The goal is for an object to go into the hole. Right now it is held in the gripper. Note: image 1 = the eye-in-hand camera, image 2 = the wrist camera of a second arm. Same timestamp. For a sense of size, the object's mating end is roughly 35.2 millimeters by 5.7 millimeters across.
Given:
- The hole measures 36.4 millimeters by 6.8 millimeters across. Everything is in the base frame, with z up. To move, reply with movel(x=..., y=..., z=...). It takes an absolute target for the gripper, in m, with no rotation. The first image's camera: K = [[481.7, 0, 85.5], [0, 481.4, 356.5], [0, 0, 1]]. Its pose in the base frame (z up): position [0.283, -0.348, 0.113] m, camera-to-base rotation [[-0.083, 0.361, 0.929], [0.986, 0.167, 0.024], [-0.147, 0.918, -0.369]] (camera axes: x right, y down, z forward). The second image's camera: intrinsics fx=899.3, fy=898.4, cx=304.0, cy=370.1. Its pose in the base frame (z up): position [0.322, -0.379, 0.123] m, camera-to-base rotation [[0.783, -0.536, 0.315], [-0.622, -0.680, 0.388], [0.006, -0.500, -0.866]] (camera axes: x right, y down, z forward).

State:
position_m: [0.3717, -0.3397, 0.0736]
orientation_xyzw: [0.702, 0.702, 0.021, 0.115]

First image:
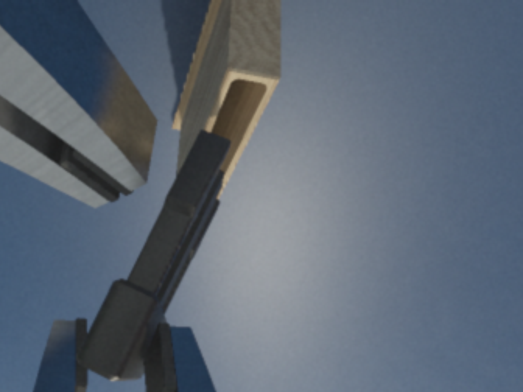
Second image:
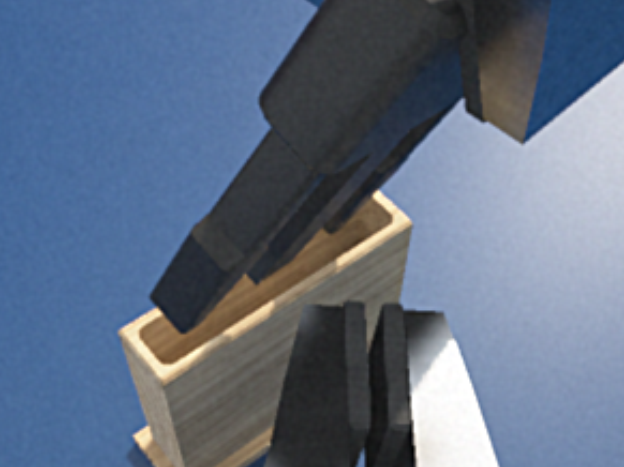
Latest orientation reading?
[0.702, 0.702, 0.021, 0.115]
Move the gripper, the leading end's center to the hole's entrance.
movel(x=0.3751, y=-0.3378, z=0.0656)
